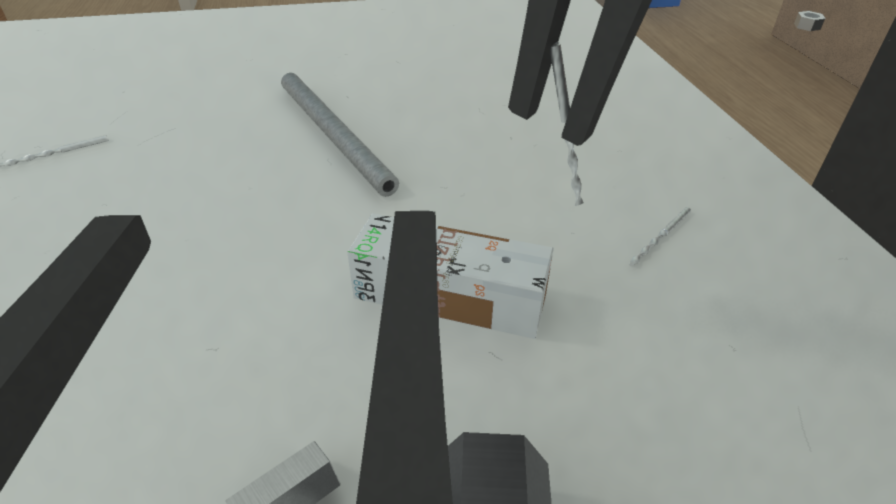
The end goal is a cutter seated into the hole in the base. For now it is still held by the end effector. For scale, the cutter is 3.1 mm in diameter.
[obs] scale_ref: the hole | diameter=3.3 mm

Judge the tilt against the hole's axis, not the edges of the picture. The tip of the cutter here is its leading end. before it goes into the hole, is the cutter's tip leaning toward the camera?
yes
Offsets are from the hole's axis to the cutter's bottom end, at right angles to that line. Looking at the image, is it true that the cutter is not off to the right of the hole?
No
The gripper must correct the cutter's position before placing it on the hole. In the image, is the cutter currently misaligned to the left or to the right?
To the right
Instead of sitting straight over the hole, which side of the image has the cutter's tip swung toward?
Right
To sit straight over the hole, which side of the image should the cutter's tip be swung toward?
Left
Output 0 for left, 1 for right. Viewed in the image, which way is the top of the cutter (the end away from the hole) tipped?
0
